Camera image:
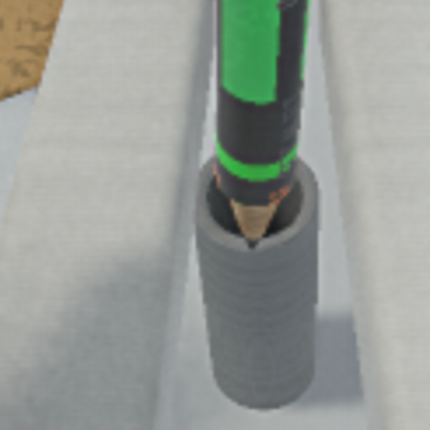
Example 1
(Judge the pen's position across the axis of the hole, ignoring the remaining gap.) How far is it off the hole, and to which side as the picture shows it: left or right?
1 mm to the left

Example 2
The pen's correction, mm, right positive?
1 mm

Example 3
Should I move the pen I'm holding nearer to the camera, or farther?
I should move it farther.

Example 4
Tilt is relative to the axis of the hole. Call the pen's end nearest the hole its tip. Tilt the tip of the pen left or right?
Right

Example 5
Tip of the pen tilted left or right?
Left

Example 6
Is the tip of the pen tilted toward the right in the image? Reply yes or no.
no
